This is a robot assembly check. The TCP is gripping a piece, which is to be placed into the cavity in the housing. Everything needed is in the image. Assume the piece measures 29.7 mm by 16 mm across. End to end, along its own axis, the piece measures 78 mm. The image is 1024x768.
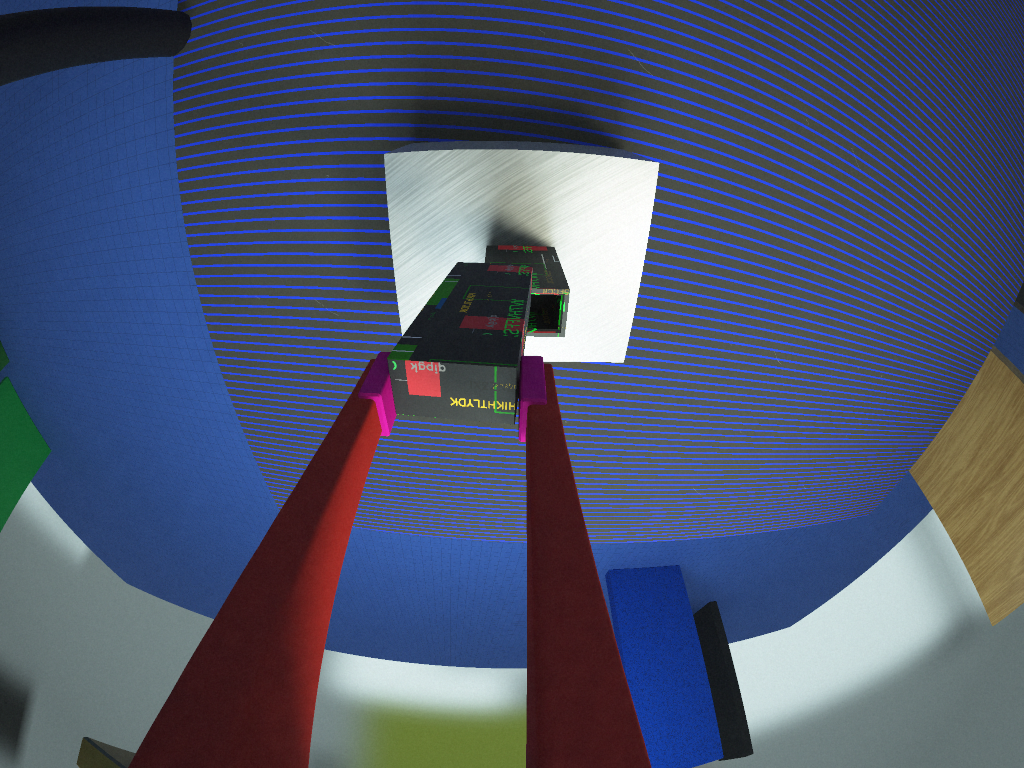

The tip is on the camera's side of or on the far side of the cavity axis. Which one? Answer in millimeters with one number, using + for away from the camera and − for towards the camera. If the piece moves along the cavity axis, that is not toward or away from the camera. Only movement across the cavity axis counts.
-20

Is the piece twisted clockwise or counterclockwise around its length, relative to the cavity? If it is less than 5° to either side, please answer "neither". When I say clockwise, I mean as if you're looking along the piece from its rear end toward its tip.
neither

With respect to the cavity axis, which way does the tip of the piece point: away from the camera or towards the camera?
away

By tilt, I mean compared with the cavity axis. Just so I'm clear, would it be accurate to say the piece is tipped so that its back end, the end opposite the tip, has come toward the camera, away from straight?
Yes

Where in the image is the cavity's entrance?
x=525, y=313

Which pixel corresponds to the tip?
x=494, y=282

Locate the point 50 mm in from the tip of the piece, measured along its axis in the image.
x=472, y=337

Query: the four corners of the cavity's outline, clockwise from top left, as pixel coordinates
x=490, y=295, x=561, y=296, x=558, y=330, x=490, y=329

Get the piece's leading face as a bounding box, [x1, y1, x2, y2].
[457, 261, 532, 303]

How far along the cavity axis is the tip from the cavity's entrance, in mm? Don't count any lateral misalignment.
10 mm
